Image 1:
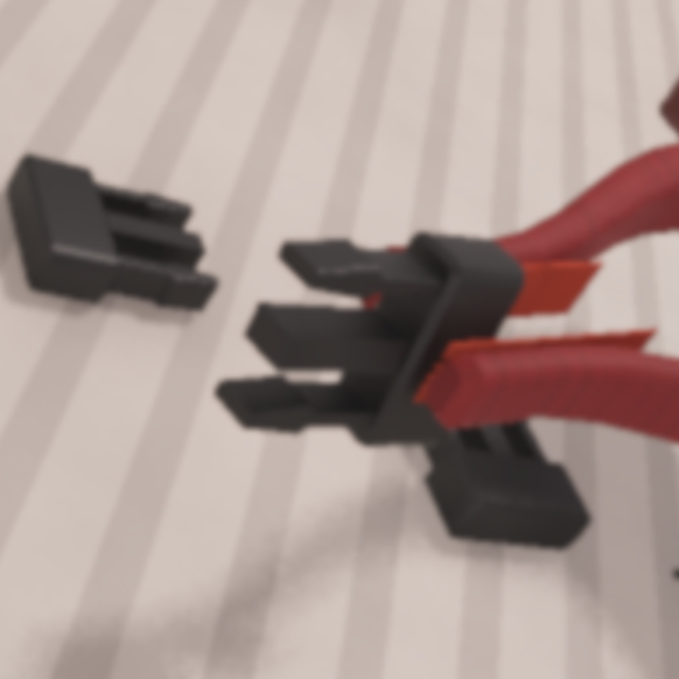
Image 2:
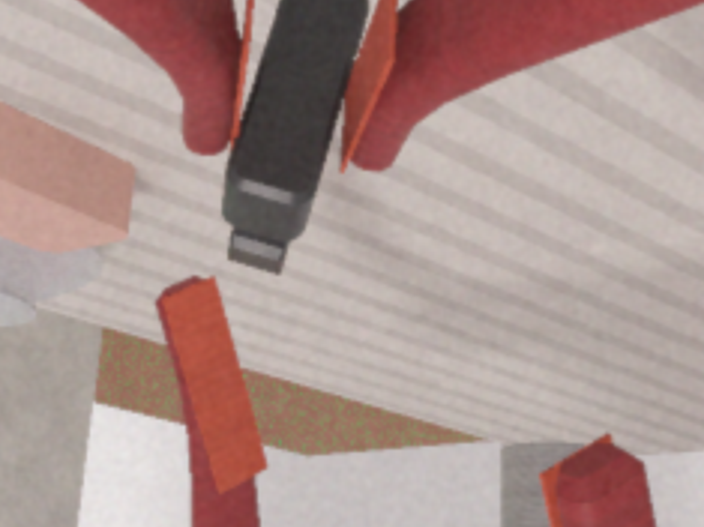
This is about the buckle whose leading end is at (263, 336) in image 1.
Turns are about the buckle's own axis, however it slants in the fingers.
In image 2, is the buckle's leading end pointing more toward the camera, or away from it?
Away
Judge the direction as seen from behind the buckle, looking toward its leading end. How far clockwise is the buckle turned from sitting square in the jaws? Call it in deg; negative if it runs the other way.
12
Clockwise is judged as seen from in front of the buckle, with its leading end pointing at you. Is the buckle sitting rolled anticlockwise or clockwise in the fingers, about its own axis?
Anticlockwise
